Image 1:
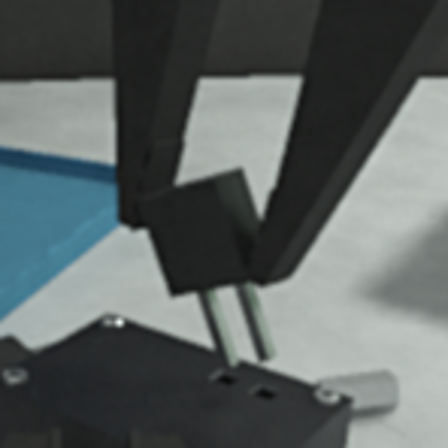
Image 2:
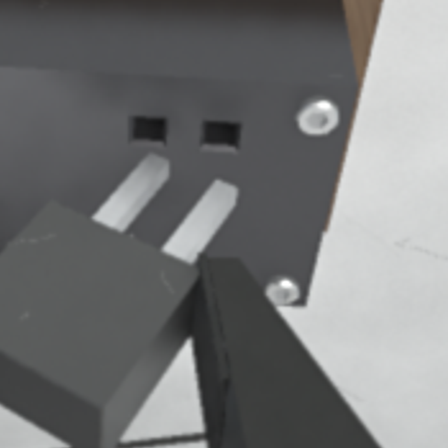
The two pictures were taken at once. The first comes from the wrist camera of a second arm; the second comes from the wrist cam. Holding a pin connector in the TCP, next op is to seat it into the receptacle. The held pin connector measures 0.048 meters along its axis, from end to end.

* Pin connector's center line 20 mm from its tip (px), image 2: [129, 256]
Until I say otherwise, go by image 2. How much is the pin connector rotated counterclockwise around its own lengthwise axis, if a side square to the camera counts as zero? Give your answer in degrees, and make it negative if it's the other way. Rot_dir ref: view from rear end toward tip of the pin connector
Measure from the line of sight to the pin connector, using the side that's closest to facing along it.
23
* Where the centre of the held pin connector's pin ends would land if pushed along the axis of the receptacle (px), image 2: [193, 145]
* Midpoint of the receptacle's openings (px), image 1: [245, 384]
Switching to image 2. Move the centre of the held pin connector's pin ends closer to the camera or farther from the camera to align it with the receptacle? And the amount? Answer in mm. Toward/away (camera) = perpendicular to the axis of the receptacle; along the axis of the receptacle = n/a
2.4 mm closer
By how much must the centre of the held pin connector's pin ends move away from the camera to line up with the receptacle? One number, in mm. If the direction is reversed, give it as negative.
-2.4
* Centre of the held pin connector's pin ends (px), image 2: [191, 178]
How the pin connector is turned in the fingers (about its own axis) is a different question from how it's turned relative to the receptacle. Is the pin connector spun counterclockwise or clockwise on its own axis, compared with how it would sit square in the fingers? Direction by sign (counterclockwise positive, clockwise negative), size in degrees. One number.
1
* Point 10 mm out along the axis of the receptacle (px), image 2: [181, 174]
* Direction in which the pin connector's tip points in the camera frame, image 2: [0.56, -0.57, 0.61]
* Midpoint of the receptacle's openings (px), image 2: [183, 134]
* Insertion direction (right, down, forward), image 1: [0.00, 0.89, 0.45]
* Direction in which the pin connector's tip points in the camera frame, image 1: [0.34, 0.93, 0.16]
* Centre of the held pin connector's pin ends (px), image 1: [248, 362]
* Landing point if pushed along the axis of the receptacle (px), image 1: [246, 390]
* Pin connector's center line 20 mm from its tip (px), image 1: [224, 288]
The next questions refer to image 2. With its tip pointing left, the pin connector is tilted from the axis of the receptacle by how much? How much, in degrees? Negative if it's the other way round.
-26
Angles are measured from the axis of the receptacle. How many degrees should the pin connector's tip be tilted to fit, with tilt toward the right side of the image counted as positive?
-26°
